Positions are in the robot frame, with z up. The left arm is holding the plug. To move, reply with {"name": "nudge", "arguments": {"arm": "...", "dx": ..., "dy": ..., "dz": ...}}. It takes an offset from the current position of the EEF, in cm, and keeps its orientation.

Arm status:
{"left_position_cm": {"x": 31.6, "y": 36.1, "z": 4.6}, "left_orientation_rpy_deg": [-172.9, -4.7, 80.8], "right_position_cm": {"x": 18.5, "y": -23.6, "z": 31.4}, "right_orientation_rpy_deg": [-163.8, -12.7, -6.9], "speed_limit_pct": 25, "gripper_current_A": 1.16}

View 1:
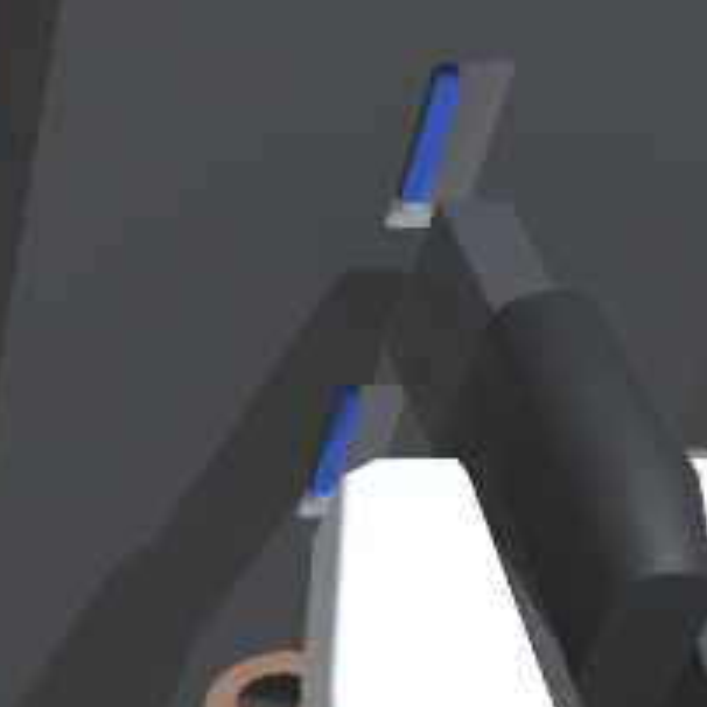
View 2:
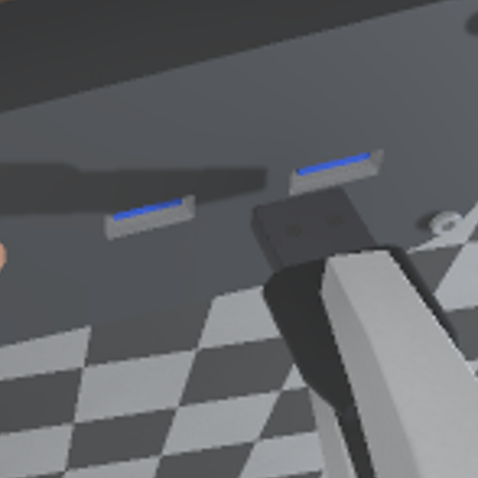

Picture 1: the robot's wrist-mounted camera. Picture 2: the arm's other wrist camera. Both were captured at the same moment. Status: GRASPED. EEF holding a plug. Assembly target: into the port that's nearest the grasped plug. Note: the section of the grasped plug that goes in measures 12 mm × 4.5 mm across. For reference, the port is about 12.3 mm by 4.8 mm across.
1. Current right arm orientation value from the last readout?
[-163.8, -12.7, -6.9]
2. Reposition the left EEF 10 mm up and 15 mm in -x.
{"name": "nudge", "arguments": {"arm": "left", "dx": -1.5, "dy": 0.0, "dz": 1.0}}
